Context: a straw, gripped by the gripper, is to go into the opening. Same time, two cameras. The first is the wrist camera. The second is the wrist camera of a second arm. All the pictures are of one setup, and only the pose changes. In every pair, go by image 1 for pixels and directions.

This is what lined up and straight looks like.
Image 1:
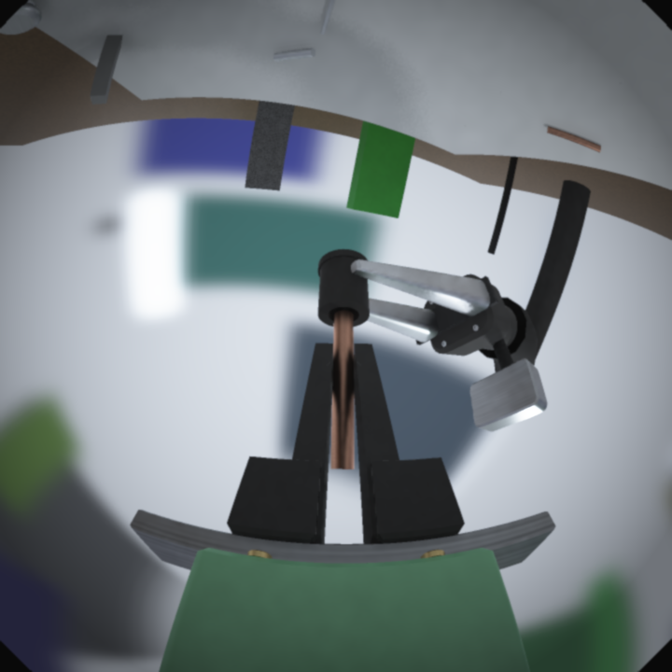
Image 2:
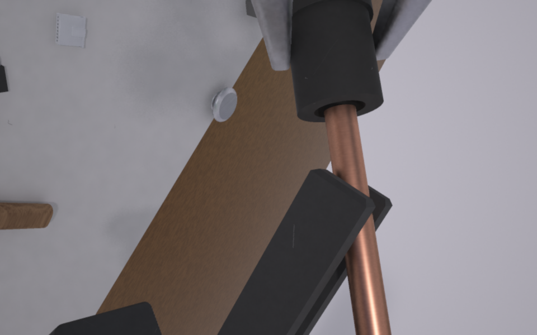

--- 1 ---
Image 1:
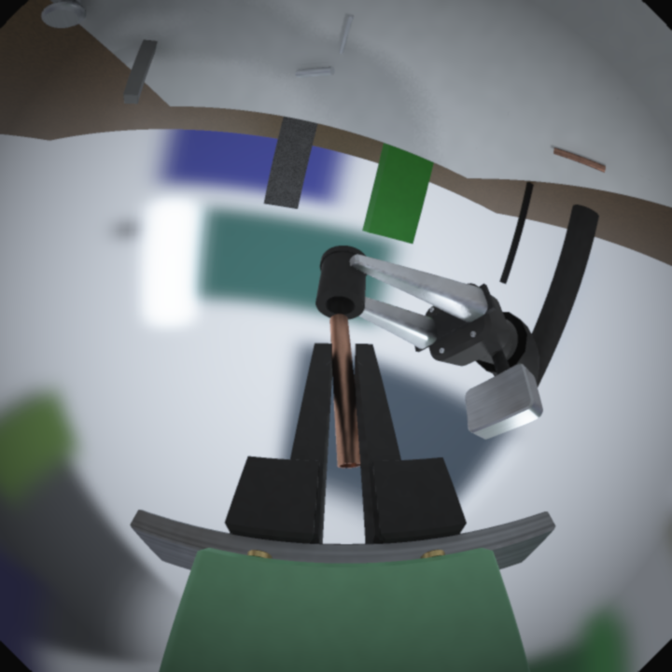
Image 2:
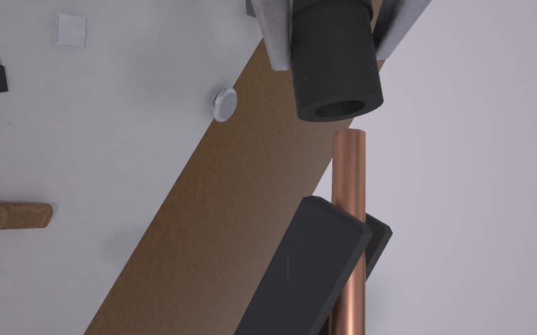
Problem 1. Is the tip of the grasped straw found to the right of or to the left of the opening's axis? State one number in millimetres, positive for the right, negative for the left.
0.2
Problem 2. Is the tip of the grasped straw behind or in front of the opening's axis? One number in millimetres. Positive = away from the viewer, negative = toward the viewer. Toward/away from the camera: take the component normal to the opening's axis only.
2.1
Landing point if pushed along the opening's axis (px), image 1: (340,307)
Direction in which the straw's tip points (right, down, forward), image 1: [-0.05, -0.78, 0.63]
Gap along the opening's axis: 9.1 mm

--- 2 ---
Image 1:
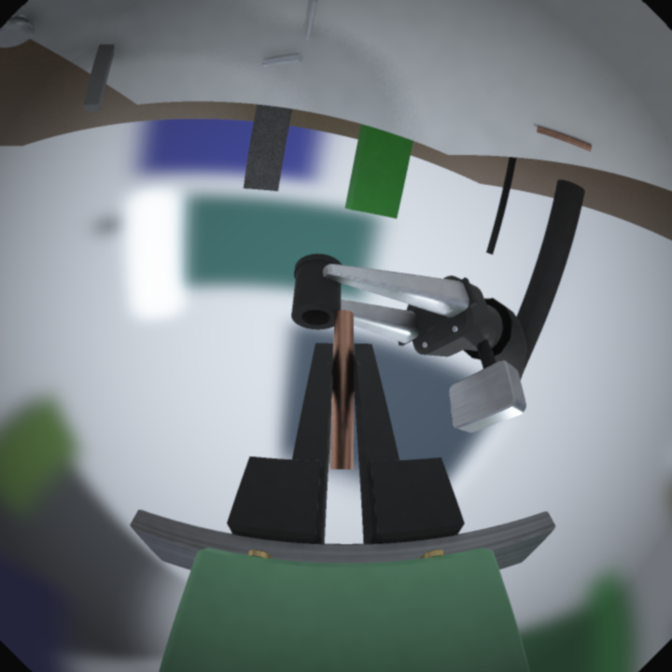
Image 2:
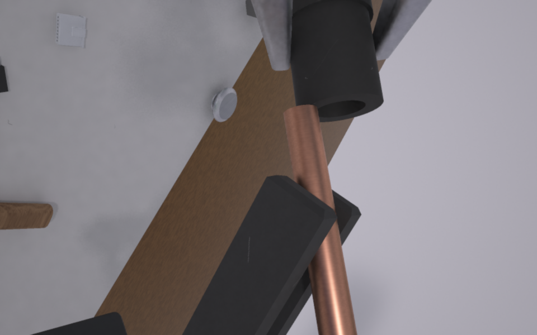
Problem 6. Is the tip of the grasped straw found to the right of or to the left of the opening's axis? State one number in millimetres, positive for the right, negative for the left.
15.8
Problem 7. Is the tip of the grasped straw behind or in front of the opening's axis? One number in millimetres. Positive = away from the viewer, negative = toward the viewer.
-7.5
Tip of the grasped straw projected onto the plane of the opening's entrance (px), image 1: (344,311)
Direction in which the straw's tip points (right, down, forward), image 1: [0.02, -0.90, 0.43]
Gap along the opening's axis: 2.1 mm

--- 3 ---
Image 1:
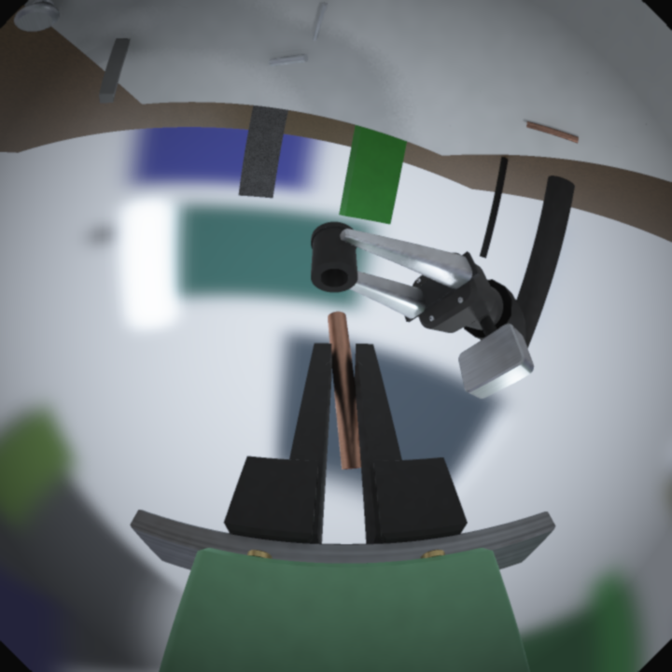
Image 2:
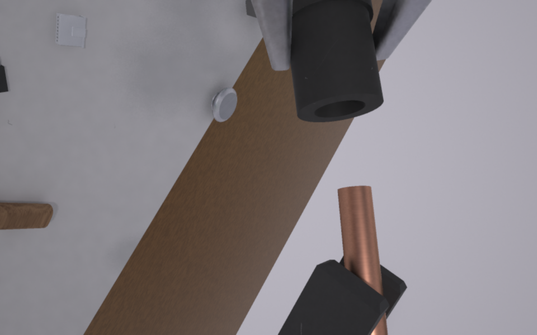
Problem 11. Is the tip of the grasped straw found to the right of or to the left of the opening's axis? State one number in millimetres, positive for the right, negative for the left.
1.3
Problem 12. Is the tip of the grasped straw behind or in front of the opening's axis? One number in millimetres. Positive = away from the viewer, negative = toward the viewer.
1.4
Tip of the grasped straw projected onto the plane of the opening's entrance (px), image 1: (336,279)
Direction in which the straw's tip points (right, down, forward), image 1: [-0.09, -0.86, 0.51]
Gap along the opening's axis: 27.5 mm
